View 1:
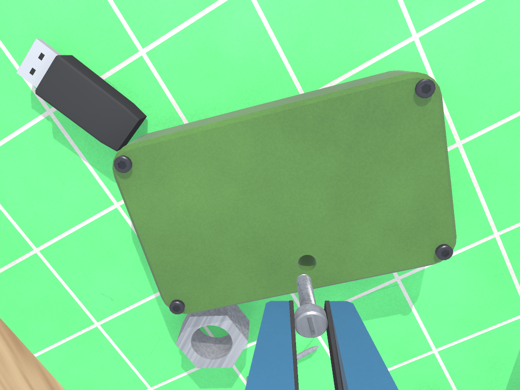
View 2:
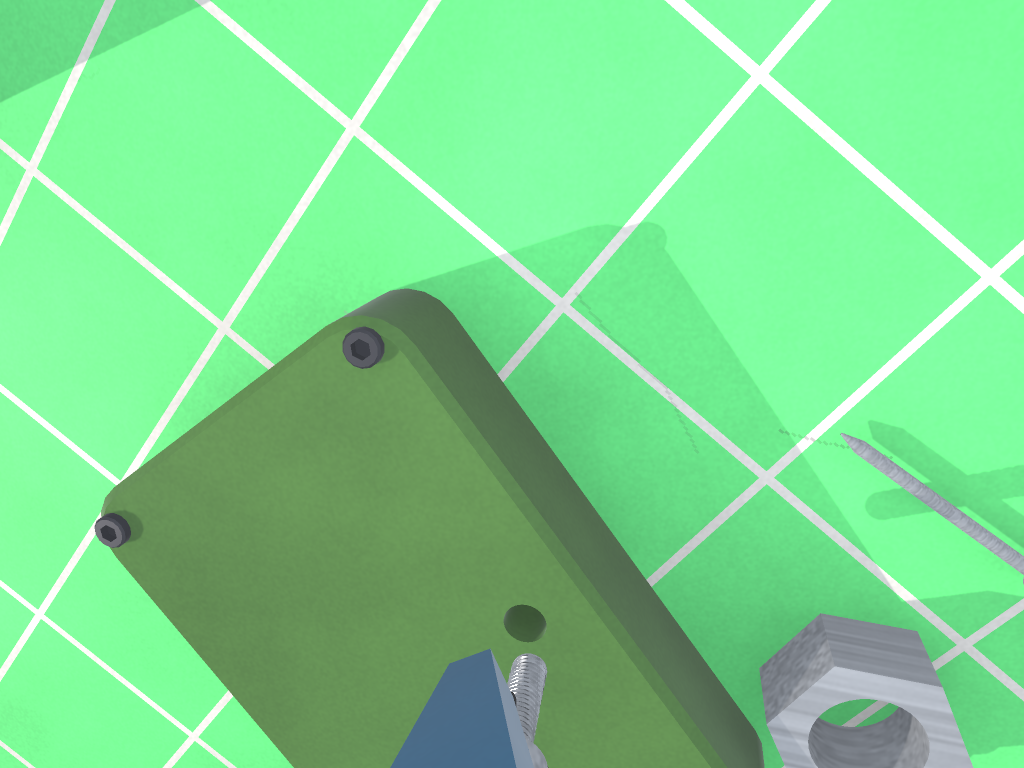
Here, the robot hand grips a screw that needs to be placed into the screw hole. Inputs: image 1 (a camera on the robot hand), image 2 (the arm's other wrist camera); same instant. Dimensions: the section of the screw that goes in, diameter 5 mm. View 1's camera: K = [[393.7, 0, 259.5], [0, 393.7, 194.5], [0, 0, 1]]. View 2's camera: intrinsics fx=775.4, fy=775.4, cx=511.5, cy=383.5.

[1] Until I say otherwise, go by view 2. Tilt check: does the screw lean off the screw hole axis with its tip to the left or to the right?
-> Left
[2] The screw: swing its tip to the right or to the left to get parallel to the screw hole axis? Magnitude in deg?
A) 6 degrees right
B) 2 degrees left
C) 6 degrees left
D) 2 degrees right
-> D
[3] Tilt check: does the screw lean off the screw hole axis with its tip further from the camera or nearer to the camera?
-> Further
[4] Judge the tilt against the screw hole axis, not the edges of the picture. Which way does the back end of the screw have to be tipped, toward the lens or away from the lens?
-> Away from the lens
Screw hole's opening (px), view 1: (307, 263)
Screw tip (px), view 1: (303, 279)
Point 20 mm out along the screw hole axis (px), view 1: (312, 295)
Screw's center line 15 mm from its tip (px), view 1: (308, 309)
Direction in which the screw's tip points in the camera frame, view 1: [0.00, -0.39, 0.92]
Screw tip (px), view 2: (529, 667)
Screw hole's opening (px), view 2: (524, 623)
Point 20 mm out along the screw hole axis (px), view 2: (493, 719)
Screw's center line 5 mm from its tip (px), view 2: (524, 691)
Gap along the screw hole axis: 8 mm
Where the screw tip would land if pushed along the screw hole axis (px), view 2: (540, 631)
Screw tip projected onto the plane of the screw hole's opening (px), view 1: (301, 267)
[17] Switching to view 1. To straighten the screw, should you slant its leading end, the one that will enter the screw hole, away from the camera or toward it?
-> away
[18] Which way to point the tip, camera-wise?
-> Away from the camera.
